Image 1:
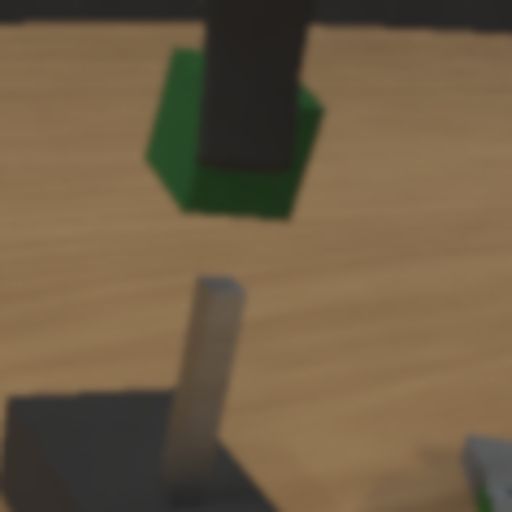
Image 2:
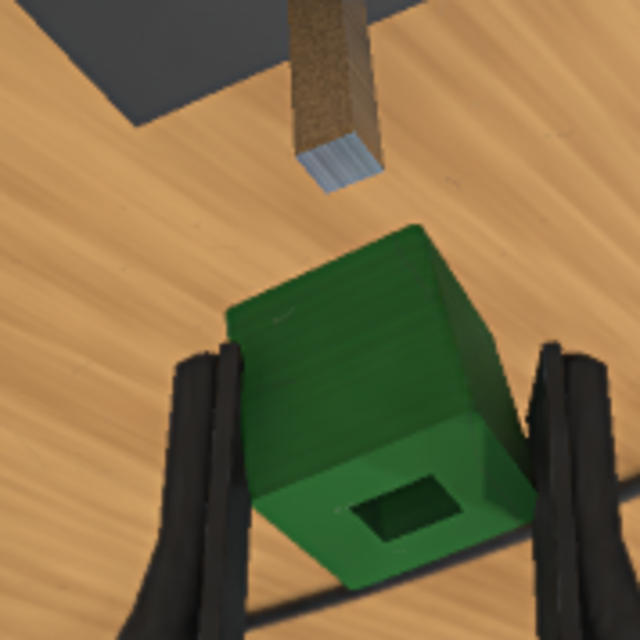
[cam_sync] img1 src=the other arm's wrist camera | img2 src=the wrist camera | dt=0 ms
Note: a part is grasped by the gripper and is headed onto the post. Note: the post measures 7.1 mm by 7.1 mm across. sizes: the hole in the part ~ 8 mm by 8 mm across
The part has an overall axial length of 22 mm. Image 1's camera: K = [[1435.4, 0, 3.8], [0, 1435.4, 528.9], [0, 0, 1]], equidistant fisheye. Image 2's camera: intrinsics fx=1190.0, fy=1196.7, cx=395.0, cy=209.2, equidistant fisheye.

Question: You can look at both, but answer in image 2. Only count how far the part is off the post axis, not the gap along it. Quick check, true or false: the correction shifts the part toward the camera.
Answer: True
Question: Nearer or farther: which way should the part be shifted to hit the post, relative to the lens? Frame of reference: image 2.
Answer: Nearer
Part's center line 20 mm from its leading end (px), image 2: (403, 492)
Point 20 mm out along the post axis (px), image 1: (241, 180)
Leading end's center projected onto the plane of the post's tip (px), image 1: (199, 282)
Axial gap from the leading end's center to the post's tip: 17.8 mm
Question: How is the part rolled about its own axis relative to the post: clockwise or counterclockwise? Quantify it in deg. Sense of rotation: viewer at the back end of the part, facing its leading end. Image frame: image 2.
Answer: Clockwise, 3°
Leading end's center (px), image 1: (215, 189)
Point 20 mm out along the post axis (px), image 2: (352, 319)
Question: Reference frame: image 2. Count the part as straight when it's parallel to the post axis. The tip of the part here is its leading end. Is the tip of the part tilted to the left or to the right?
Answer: The tip is tilted to the left.
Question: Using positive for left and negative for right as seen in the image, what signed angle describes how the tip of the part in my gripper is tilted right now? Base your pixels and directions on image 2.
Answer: 6°
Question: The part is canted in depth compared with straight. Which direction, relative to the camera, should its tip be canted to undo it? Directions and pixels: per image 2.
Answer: Toward the camera
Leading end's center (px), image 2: (363, 324)
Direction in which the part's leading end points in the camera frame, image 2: [-0.19, -0.69, 0.70]
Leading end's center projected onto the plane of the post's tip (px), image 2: (351, 188)
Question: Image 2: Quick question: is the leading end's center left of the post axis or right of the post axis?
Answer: Right
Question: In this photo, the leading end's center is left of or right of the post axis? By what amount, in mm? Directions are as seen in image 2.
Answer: Right, 1.0 mm
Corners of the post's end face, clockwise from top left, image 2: (294, 156), (354, 131), (384, 171), (326, 194)
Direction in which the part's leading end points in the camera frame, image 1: [-0.19, 0.76, 0.63]
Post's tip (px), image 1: (222, 284)
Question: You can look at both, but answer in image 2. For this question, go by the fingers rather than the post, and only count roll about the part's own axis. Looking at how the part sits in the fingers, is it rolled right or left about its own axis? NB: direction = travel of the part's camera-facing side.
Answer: Left
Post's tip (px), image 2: (339, 164)
